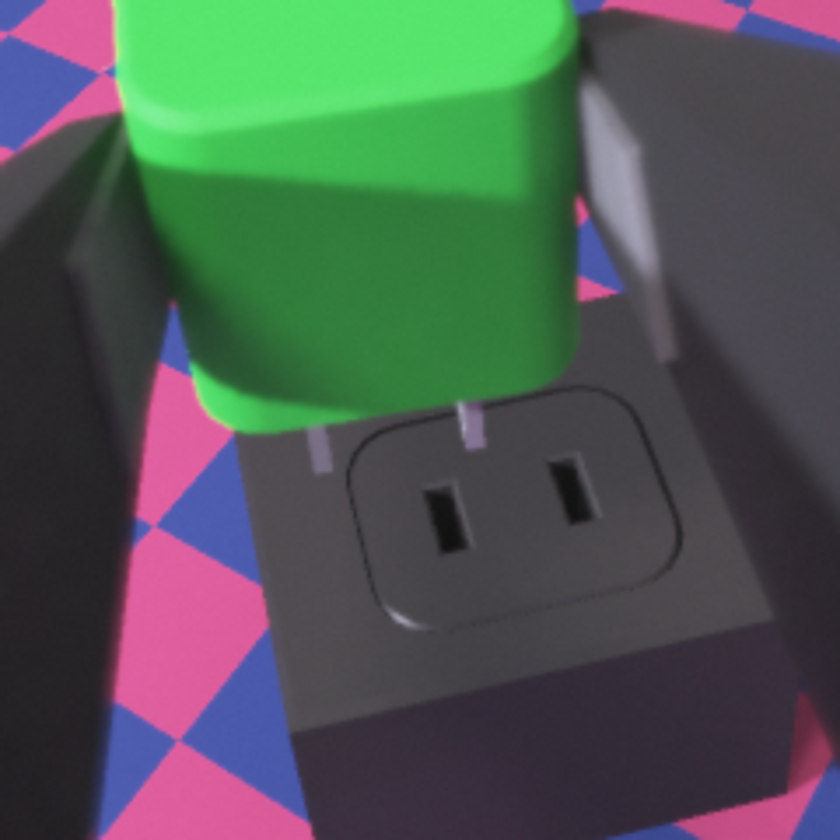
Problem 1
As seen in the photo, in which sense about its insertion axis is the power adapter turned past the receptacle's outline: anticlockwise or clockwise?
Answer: clockwise

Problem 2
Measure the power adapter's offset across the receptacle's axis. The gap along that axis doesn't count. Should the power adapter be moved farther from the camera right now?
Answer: Yes

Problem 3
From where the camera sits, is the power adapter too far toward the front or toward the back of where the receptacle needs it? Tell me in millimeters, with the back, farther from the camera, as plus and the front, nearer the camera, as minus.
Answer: -10.9 mm

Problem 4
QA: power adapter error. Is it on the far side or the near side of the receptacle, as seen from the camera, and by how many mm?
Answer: Near side, 10.9 mm

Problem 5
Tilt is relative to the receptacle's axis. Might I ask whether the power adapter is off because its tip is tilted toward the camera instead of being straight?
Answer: No

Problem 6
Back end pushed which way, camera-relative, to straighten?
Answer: Away from the camera.

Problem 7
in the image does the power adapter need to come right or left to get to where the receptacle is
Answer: right

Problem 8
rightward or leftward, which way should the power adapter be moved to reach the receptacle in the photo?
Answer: rightward

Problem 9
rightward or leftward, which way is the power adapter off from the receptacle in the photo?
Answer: leftward
